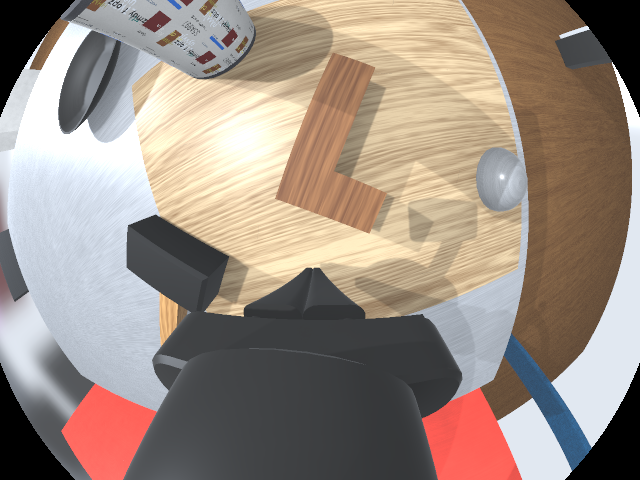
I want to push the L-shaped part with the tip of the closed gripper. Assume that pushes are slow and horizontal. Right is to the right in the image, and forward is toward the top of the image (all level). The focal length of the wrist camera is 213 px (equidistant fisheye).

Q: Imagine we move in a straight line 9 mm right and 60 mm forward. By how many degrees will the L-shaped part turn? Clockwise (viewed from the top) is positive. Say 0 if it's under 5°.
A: 0

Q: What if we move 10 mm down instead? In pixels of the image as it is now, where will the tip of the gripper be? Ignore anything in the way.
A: (313, 266)
